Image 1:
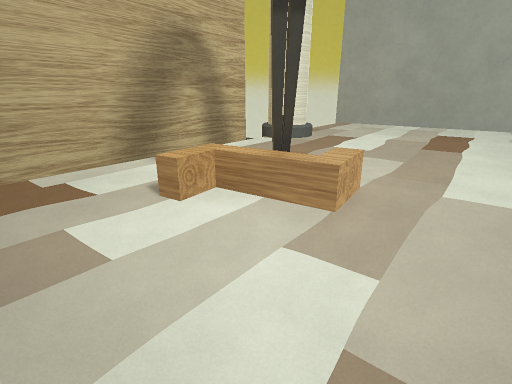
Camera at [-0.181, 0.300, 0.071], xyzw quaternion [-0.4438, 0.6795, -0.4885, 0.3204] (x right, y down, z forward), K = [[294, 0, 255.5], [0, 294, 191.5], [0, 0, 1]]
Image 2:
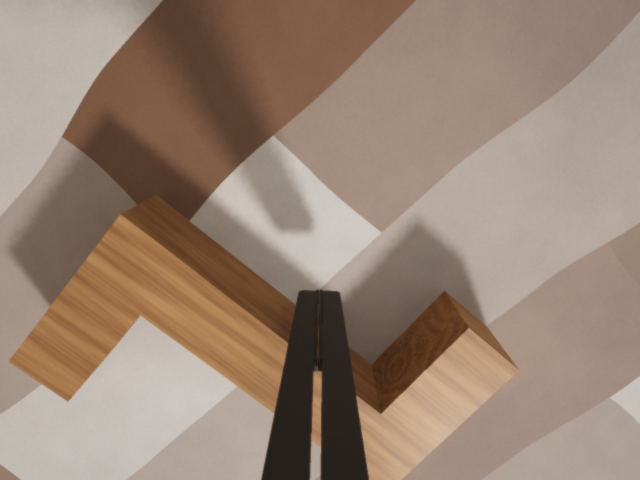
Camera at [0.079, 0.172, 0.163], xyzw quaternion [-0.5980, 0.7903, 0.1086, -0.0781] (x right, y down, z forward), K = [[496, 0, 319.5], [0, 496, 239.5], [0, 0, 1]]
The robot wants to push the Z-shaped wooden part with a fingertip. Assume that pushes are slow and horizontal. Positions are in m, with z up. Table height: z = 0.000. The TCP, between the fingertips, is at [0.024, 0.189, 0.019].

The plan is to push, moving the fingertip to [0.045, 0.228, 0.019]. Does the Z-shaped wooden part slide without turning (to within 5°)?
No

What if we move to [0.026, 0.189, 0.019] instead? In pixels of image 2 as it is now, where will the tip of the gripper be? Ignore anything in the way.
[317, 290]

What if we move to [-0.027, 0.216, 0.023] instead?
[281, 457]
